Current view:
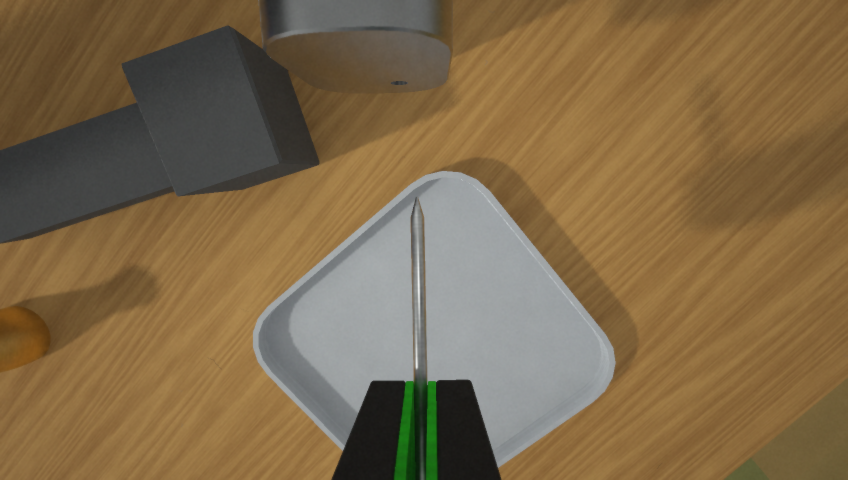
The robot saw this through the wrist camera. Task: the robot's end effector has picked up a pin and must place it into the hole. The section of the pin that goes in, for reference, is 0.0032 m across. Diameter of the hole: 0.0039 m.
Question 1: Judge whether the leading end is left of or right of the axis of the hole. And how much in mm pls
right, 3.2 mm
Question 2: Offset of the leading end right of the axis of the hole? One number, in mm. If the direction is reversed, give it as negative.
+3.2
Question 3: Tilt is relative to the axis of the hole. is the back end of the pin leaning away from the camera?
no
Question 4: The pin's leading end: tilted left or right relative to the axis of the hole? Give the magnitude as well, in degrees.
right, 1°
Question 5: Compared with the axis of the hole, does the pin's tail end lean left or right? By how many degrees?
left, 1°
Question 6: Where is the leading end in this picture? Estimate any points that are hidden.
(416,196)
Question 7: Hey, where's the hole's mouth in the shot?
(399,83)
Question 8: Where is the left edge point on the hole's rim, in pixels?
(390,83)
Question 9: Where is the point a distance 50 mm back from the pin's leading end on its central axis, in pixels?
(421,416)
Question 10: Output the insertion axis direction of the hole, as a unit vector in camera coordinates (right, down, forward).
[-0.02, -0.98, -0.18]
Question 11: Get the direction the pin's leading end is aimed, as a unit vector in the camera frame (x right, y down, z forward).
[-0.02, -1.00, 0.01]
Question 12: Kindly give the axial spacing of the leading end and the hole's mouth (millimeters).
25.2 mm
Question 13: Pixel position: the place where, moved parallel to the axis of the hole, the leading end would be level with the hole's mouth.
(413,80)
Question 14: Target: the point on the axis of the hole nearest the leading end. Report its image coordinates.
(403,196)
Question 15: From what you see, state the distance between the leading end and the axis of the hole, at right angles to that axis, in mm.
4.0 mm
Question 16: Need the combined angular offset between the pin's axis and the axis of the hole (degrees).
11°
